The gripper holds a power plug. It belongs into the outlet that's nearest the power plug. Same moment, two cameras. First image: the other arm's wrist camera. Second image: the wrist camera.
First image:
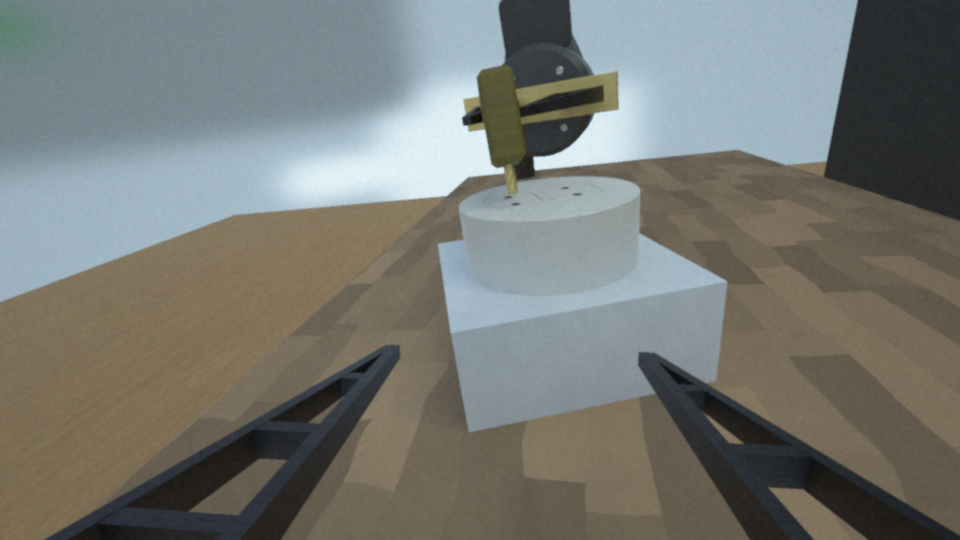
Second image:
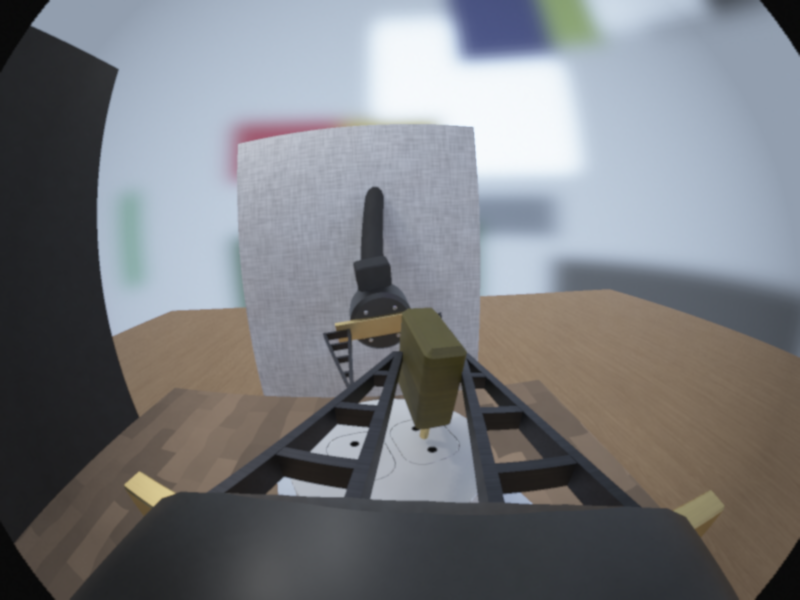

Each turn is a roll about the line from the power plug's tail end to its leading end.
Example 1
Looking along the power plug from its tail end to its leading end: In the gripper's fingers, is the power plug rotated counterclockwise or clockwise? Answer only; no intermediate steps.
counterclockwise
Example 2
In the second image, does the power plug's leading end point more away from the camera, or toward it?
away
